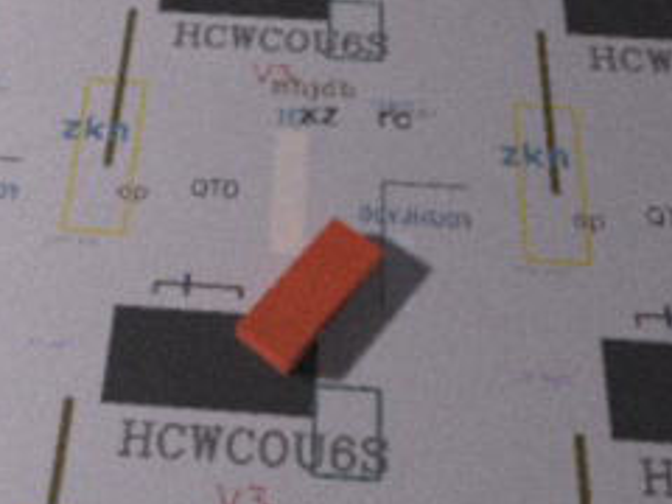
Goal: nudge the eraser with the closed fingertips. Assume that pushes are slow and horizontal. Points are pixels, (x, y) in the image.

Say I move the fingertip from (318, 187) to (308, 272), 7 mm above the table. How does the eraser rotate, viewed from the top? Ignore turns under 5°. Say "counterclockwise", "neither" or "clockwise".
clockwise
